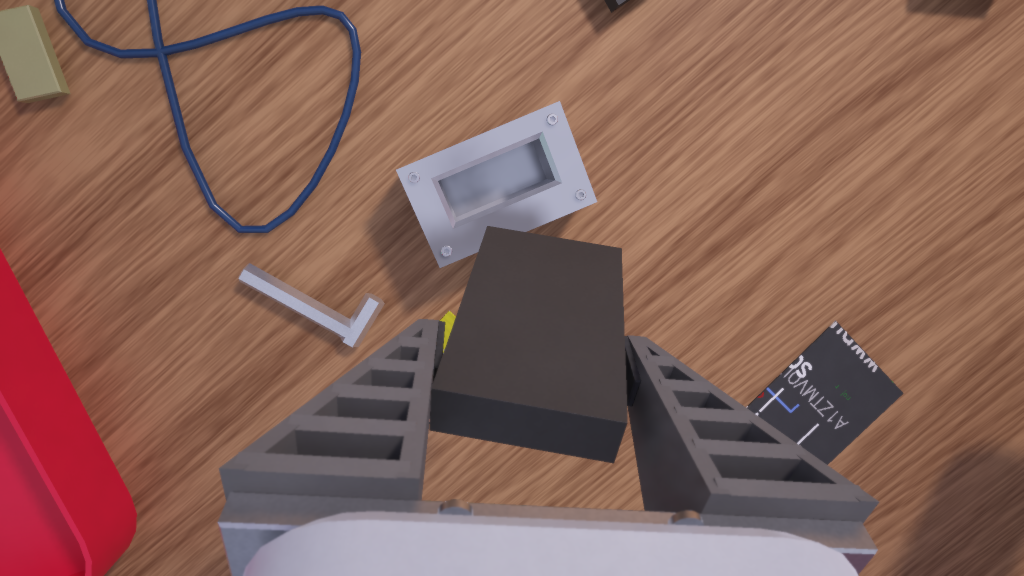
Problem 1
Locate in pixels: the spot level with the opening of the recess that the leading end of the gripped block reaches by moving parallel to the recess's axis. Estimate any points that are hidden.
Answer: (524, 229)
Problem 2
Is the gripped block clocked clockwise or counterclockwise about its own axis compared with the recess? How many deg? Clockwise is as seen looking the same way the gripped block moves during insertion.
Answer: clockwise, 29 degrees
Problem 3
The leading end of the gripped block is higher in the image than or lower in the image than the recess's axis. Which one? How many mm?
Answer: lower, 19.9 mm
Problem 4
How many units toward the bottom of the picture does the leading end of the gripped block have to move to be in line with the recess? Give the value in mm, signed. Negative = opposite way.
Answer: -19.9
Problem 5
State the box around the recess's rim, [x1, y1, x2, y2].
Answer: [437, 138, 556, 222]
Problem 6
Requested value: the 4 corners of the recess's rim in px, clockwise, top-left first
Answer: (437, 181), (539, 138), (556, 180), (455, 222)
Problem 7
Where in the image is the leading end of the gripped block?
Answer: (550, 255)
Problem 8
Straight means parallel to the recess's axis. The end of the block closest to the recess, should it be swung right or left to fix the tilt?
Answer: It should be swung left.
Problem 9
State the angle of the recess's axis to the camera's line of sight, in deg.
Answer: 3 degrees
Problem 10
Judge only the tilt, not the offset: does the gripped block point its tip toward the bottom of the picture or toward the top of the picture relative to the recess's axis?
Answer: up
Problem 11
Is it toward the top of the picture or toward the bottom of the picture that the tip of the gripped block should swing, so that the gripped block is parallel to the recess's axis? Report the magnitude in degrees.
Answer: down, 23 degrees
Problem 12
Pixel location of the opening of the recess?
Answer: (497, 180)
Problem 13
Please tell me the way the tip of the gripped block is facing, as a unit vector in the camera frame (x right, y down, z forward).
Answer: [0.12, -0.57, 0.81]
